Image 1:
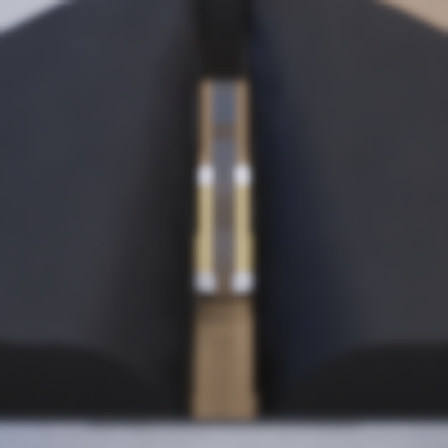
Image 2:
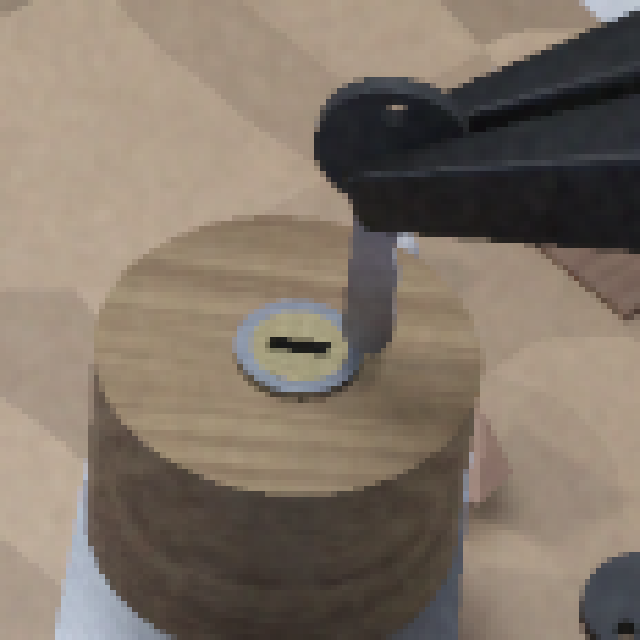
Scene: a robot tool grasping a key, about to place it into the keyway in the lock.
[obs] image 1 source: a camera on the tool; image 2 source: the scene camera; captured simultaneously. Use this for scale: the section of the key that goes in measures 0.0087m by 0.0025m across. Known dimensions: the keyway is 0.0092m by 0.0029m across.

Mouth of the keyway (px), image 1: [224, 226]
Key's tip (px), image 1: [224, 288]
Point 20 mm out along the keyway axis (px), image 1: [224, 83]
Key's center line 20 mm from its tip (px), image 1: [224, 143]
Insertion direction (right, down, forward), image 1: [0.00, 0.80, 0.59]
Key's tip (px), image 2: [368, 348]
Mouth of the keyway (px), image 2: [299, 346]
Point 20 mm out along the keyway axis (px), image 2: [308, 250]
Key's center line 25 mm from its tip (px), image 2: [382, 228]
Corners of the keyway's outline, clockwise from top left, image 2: [269, 335], [330, 342], [328, 356], [267, 349]
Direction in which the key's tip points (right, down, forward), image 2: [-0.09, 0.74, 0.66]
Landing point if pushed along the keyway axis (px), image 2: [367, 353]
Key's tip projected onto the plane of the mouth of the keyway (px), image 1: [224, 296]
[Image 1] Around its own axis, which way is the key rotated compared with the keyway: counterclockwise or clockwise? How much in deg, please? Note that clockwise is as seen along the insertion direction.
0.0°
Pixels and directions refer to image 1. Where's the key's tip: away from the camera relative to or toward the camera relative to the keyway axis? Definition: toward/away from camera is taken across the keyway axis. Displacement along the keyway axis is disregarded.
Toward
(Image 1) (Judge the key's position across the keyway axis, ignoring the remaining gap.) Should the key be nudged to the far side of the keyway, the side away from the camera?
Yes
